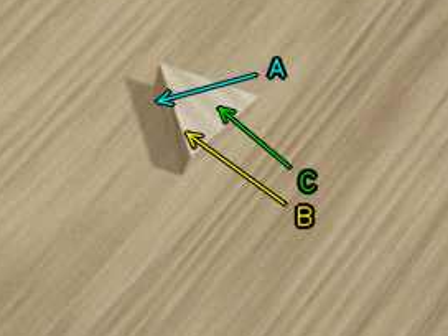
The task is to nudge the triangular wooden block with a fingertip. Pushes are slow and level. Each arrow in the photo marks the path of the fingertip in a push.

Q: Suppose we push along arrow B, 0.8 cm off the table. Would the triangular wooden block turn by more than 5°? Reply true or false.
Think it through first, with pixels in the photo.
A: The push goes from (284, 203) to (187, 133).
In the photo, it goes mostly left.
The center of mass is at (198, 115). Projected to the push's height, it's at (196, 119).
The push's line passes below the center of mass.
Pushing left, below the center of mass, turns it clockwise.
Answer: true
